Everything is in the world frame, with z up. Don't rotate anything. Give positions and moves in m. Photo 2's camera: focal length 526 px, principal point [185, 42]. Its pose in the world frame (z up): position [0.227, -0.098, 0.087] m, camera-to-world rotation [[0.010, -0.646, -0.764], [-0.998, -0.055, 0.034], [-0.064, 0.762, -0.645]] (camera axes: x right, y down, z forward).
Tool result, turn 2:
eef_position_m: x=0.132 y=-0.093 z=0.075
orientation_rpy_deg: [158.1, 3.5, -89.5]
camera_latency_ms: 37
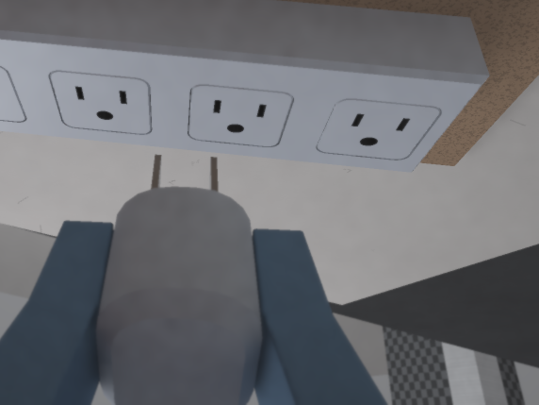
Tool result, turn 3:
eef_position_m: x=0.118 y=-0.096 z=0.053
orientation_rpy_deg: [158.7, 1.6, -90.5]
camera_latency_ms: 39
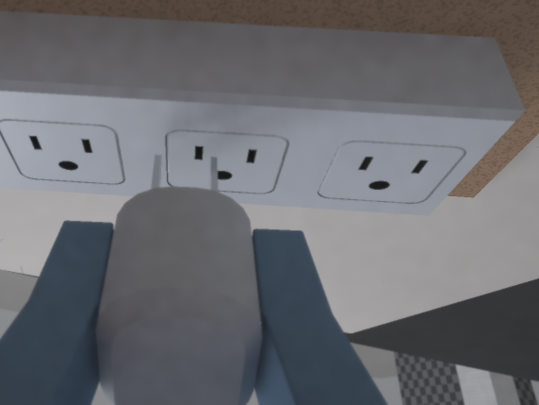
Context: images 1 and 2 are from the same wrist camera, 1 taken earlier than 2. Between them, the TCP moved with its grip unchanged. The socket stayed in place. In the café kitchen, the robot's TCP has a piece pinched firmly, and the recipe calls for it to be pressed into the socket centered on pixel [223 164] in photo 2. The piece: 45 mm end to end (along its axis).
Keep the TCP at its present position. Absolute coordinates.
x=0.118 y=-0.096 z=0.053
